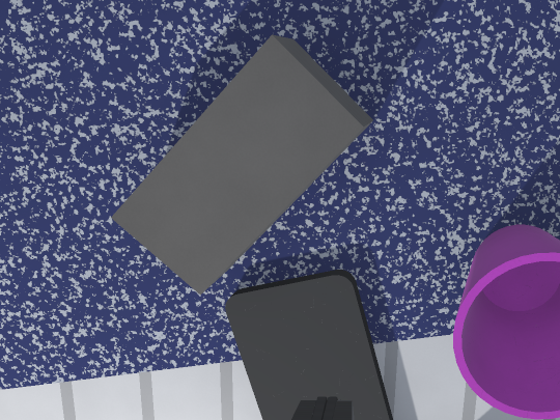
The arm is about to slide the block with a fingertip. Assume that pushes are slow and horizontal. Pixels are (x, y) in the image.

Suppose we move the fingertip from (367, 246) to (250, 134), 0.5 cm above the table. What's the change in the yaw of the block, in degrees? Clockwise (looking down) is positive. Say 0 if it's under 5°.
-29
